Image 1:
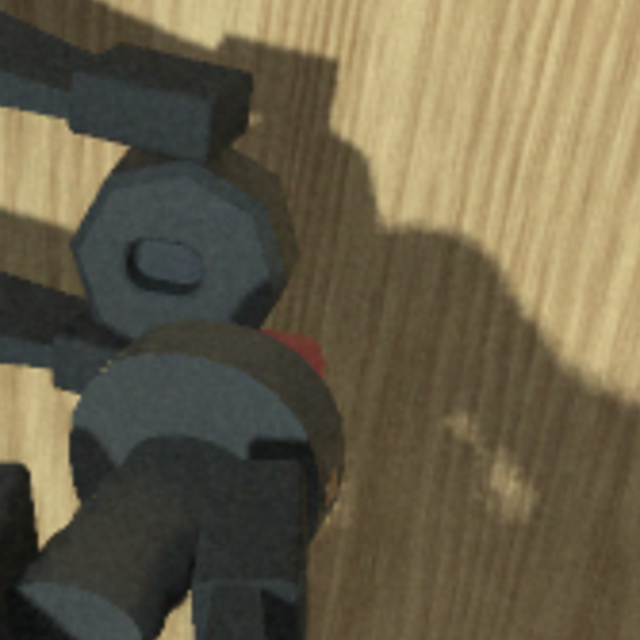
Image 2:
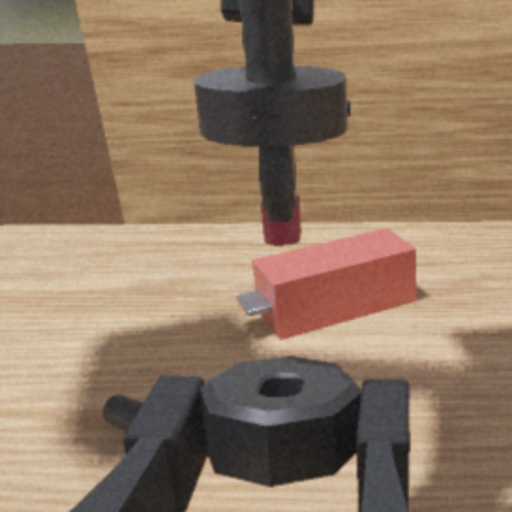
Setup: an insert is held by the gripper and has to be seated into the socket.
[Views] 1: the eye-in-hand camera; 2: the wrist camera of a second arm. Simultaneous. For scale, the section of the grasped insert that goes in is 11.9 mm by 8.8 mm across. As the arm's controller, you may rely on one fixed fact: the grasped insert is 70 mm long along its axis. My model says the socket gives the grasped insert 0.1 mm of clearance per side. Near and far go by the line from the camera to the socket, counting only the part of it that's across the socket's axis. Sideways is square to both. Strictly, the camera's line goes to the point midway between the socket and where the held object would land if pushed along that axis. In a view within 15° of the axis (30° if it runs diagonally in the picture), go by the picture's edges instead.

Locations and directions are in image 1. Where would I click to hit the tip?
[285, 359]
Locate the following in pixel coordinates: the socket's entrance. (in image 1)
[162, 269]
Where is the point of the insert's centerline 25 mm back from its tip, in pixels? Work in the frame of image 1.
[224, 435]
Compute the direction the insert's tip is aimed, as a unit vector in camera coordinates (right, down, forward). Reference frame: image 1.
[0.28, -0.40, 0.87]
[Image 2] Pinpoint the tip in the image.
[283, 237]
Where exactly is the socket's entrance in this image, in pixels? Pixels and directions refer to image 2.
[281, 384]
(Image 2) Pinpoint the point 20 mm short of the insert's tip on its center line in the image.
[276, 153]
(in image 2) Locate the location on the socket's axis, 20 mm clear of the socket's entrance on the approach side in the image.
[278, 296]
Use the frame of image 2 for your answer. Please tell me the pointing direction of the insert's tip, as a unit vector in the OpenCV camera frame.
[0.00, 0.88, 0.47]
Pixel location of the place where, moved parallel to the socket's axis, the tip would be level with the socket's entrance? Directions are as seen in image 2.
[286, 346]
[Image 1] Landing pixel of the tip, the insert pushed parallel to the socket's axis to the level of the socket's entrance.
[312, 283]
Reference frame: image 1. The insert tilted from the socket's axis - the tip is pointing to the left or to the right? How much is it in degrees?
9 degrees right
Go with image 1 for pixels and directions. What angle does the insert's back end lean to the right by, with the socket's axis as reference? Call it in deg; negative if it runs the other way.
-9
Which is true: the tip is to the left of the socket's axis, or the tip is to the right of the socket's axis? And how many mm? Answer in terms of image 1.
22.5 mm right
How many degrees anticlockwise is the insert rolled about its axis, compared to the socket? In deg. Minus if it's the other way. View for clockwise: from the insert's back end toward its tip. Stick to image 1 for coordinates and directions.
+6
